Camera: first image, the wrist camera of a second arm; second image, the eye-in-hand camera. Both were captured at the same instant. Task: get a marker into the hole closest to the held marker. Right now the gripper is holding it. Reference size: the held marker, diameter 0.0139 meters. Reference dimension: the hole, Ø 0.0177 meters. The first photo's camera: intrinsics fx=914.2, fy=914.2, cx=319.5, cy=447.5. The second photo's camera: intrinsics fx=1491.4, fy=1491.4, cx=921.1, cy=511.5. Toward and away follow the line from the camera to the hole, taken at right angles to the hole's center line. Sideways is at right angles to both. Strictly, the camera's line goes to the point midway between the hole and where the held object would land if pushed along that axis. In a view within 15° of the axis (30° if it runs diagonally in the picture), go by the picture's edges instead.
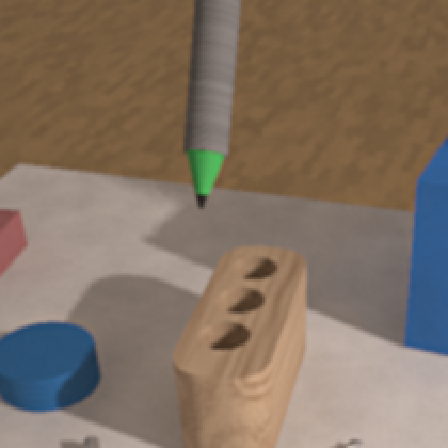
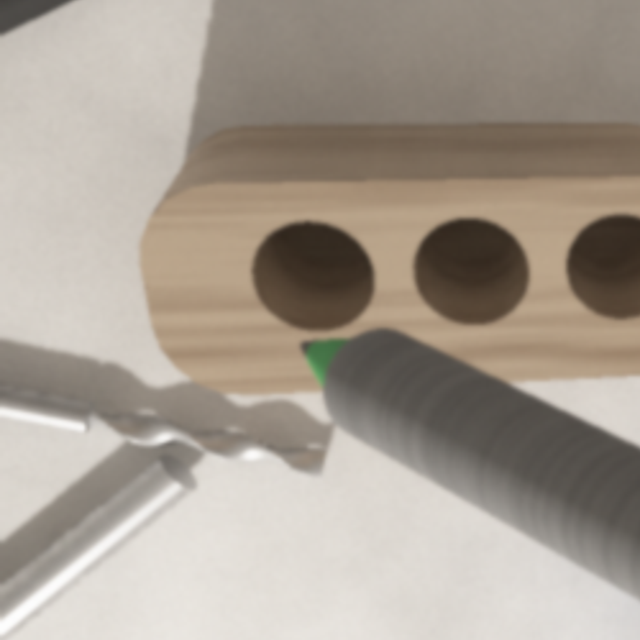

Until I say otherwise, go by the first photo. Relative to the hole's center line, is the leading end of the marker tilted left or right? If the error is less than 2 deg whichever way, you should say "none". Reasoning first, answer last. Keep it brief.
Leading end at [200, 208]
50 mm back along its center line: [214, 41]
If it were straight, that would be at [186, 41]
The difference has a component of 29.0 px right
At about 3.44 px/mm, that's 29.0 / 3.44 = 8.4 mm
Its rear end leans asin(8.4 / 50) = 10° that way, so its leading end points left
=> Left

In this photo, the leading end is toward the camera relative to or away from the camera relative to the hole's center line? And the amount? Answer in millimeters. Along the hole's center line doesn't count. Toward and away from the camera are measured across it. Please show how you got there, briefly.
The first photo: leading end at [200, 208], hole at [224, 335]
The second photo: leading end at [304, 345], hole at [314, 277]
Let g be the gap along the axis, d the offset away from the first photo's camera, and s the offset to the right in the first photo
s ≈ -4.4 mm
In the first photo it looks 40.0 mm out along the axis: 0.83 g + 0.56 d = 40.0
In the second photo it looks 1.0 mm across the axis (right is positive): 0.8 d + 0.6 s = 1.0
Solving: g = 45.1 mm, d = 4.6 mm
=> 4.6 mm away

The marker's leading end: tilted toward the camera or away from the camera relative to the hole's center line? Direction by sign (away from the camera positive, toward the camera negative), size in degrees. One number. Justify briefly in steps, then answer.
If it were straight, the marker would be seen about 64° from end-on
It's seen about 96° from end-on
Its rear end leans 96 - 64 = 32° away from the camera, so its leading end points toward the camera
=> -32

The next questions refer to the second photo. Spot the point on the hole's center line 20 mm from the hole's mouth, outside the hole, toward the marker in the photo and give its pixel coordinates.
[302, 321]

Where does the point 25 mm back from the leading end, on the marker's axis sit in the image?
[416, 404]

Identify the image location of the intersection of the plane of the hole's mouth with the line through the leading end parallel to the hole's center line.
[330, 241]

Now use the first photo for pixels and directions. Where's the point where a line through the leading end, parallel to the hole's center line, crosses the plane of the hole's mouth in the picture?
[211, 329]

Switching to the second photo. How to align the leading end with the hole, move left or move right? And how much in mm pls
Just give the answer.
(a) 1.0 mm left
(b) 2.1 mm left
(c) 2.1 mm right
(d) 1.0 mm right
a
